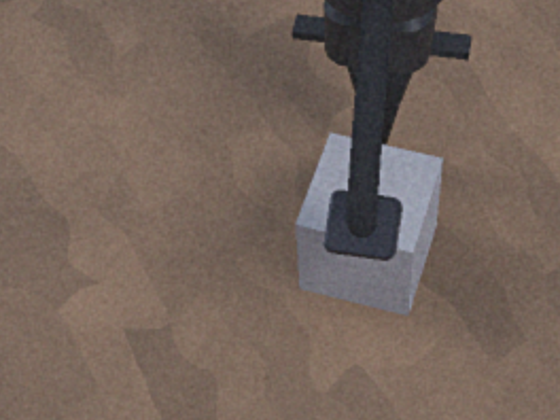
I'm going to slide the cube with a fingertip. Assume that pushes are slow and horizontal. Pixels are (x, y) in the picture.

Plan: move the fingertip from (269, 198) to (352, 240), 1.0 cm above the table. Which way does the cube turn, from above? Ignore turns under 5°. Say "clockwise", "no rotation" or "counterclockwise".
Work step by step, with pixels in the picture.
In the picture, it goes mostly right.
The center of mass is at (369, 225). Projected to the push's height, it's at (369, 247).
The push's line passes through the center of mass.
Pushing right, through the center of mass, slides it with almost no turn.
Answer: no rotation
